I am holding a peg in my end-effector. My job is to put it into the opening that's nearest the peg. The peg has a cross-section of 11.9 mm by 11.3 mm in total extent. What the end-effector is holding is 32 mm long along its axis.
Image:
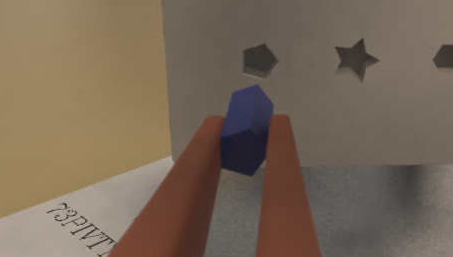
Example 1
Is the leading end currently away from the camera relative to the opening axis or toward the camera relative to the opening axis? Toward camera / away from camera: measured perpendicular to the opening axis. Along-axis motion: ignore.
Away

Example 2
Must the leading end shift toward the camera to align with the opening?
Yes

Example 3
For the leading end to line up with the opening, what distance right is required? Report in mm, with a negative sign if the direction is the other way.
0

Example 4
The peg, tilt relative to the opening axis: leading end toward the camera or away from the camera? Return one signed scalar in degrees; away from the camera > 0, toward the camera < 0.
0
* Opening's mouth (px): (259, 62)
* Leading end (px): (251, 104)
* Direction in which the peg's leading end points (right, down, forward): [-0.02, -0.25, 0.97]
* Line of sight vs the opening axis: 16°
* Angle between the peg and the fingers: 0°
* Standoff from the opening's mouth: 32 mm
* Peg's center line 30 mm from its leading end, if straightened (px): (243, 149)
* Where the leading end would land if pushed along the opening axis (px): (256, 70)
